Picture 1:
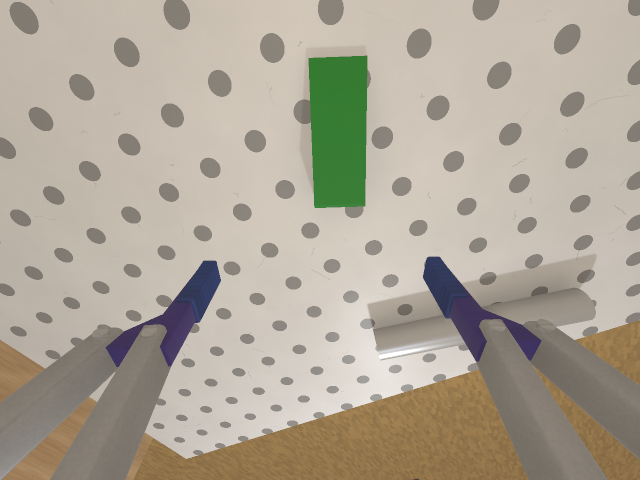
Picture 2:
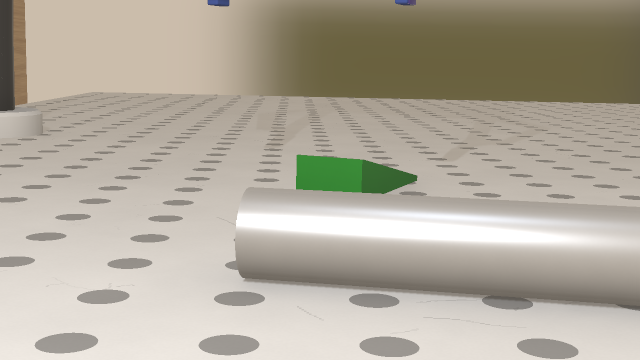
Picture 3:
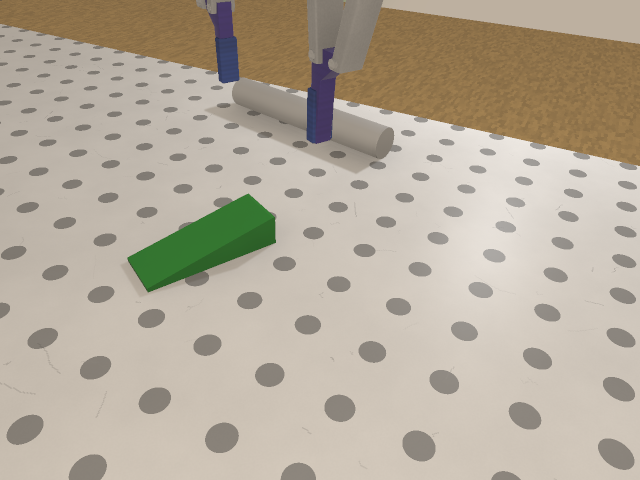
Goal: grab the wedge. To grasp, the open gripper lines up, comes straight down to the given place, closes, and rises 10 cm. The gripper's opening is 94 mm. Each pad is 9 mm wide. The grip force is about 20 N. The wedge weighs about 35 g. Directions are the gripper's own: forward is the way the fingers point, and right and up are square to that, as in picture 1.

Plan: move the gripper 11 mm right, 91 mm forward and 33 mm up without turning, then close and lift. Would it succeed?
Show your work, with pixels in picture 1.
Open fingertips: (267, 155) and (403, 153)
Their height above the table: 4 mm
Way in: clear.
The fingers overlap it by 12 mm from their tips.
Width at the pads: 34 mm
Once gripped, the pads press on it head-on.
Weight: about 35 g
Center of mass: (338, 154), 1 mm horizontally from the middle of where it's gripped
The pads can hold that.
Answer: Yes

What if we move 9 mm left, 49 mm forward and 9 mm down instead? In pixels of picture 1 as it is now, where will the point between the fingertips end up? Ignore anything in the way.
(306, 237)

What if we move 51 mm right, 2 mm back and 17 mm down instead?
(429, 299)
